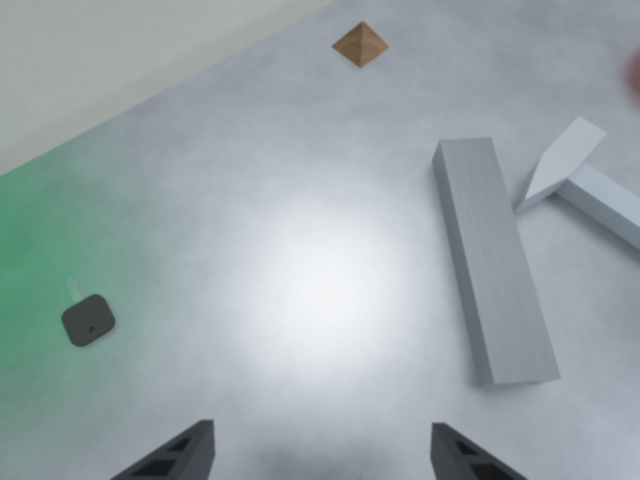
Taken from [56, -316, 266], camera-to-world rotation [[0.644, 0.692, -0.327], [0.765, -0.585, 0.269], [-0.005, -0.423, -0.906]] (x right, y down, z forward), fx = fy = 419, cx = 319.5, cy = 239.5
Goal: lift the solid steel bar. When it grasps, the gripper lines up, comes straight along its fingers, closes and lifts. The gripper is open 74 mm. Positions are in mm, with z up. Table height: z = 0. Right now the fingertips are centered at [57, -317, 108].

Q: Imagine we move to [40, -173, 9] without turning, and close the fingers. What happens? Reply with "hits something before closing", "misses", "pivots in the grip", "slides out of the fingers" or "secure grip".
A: secure grip

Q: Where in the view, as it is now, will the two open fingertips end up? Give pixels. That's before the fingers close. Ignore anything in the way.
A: [416, 261] and [528, 262]

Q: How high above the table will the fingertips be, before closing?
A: 9 mm

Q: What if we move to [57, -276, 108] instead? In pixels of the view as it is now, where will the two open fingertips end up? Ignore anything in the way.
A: [307, 358] and [508, 360]

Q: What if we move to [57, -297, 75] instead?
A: [272, 403] and [445, 405]
